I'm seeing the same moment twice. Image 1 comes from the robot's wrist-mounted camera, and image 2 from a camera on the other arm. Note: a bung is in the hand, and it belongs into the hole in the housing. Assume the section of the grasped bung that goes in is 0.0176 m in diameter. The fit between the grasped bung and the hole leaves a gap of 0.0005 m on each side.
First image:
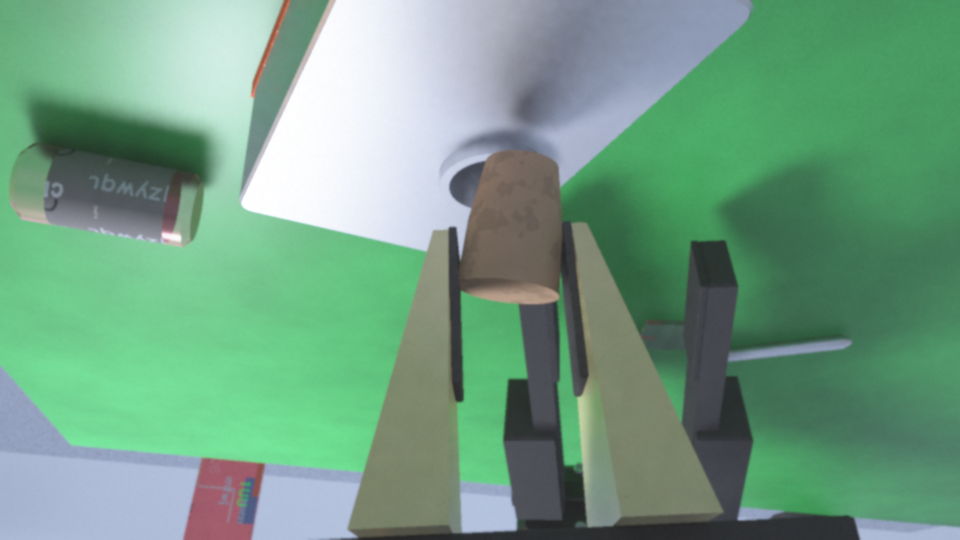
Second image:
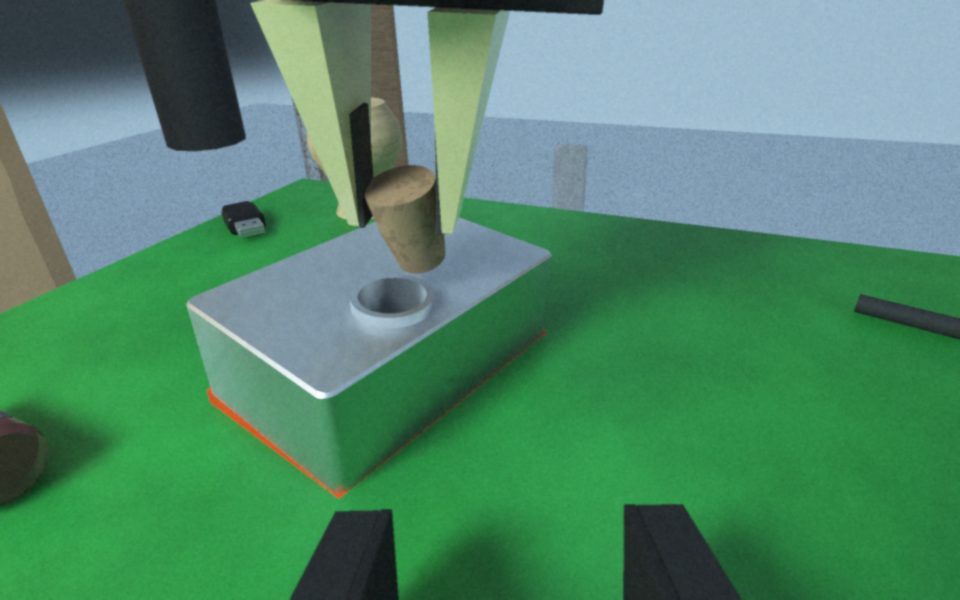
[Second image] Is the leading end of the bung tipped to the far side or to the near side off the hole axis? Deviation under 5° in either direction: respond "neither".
Far side
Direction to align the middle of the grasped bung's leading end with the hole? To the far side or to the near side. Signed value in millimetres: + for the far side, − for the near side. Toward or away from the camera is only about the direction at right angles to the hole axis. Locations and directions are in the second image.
-11.8
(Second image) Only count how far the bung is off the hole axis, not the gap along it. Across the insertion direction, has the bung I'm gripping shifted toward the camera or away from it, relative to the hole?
It has shifted away from the camera.
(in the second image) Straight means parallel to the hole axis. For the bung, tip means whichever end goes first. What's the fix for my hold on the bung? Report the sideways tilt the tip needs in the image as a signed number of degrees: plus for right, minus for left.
-13°
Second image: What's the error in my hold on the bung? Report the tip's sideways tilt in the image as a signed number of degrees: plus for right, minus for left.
13°
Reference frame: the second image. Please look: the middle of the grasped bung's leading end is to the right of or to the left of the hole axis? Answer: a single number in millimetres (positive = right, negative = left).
8.7
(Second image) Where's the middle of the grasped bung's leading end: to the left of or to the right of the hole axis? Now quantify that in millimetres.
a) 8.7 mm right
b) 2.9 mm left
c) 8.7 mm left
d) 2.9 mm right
a
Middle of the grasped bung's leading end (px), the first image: [522, 165]
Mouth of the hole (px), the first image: [493, 186]
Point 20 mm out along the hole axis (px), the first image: [498, 271]
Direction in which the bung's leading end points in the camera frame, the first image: [0.12, -0.96, 0.25]
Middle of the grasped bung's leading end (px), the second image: [422, 257]
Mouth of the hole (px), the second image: [392, 294]
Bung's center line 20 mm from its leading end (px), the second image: [404, 199]
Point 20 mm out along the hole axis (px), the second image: [388, 227]
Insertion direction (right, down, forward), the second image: [-0.03, 0.84, 0.54]
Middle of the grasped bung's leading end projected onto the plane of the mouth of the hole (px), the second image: [422, 272]
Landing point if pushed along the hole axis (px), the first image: [520, 144]
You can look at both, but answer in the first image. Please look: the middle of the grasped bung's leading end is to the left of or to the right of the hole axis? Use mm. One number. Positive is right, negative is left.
6.0
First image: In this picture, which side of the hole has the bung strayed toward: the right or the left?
It has strayed toward the right.
